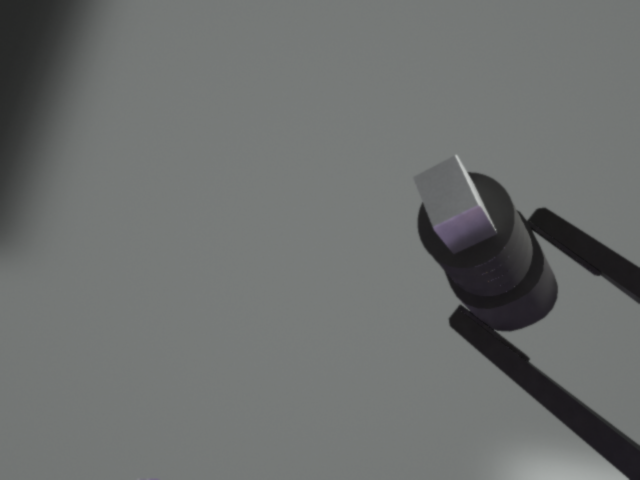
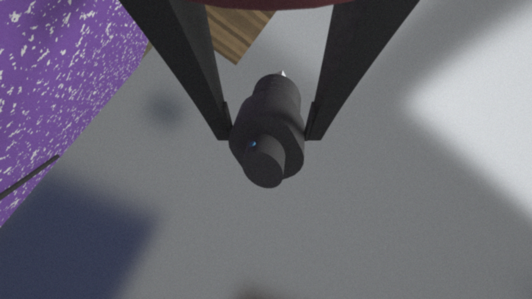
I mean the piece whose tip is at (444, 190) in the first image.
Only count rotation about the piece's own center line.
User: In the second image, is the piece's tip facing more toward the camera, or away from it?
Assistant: away
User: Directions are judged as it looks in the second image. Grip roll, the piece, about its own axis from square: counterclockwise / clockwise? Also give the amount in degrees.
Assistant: 27° counterclockwise
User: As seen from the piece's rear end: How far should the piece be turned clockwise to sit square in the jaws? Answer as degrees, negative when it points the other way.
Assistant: 27
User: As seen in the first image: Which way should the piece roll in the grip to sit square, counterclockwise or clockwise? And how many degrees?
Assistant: 27° counterclockwise
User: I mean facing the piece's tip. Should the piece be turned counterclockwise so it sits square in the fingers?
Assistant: yes
